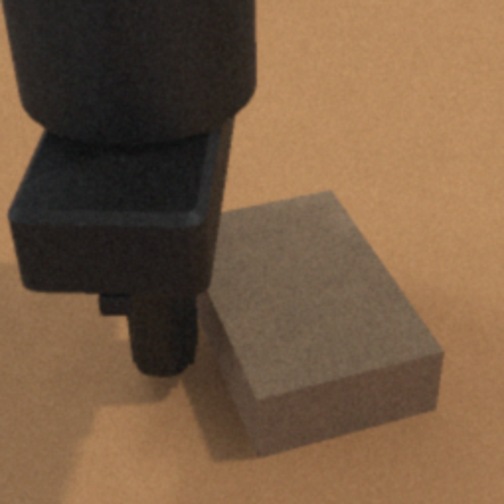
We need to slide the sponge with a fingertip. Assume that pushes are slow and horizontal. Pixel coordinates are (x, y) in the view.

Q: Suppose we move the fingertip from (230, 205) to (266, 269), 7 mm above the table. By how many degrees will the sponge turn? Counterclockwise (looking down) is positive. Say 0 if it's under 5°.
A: 0
